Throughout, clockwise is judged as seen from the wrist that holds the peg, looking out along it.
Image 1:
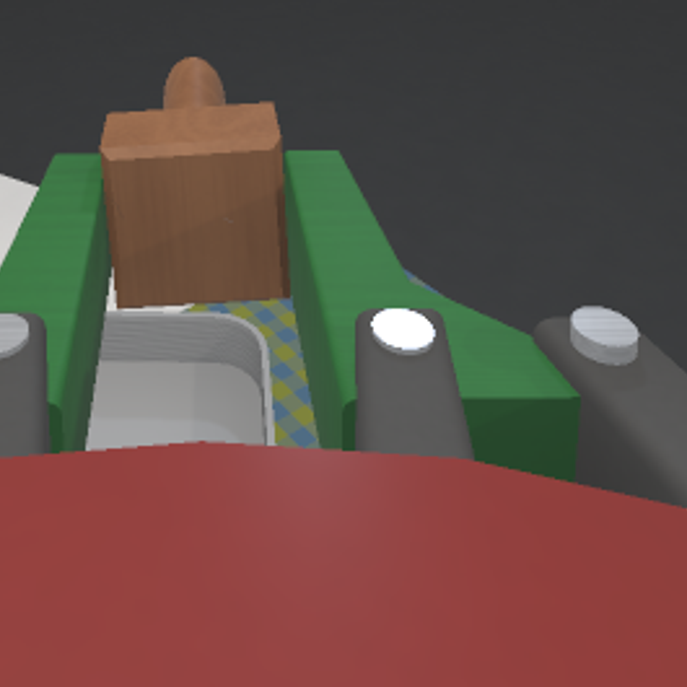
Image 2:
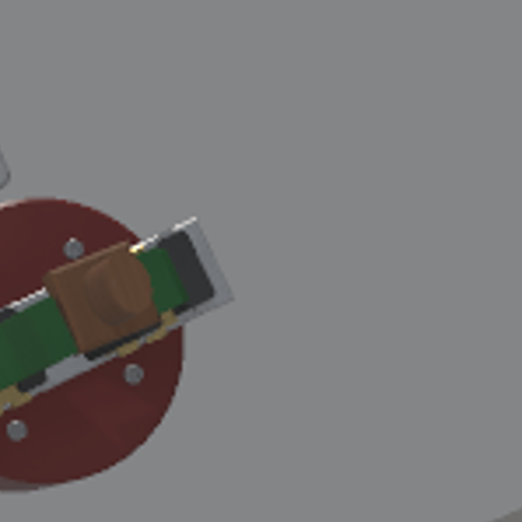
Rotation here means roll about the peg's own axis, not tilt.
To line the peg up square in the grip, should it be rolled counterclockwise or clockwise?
Clockwise
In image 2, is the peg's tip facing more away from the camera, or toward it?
Toward
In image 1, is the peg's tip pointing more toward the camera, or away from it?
Away
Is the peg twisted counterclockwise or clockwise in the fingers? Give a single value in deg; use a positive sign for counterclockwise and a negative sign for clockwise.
3
